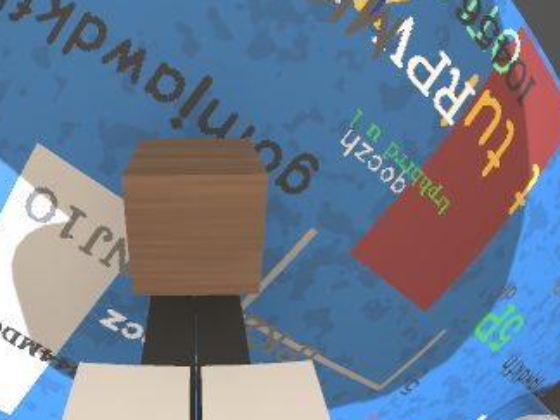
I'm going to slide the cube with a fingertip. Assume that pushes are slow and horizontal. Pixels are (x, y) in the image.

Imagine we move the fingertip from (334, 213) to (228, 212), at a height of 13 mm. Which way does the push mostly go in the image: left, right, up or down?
left

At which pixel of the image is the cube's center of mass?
(195, 211)

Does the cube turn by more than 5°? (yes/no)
no
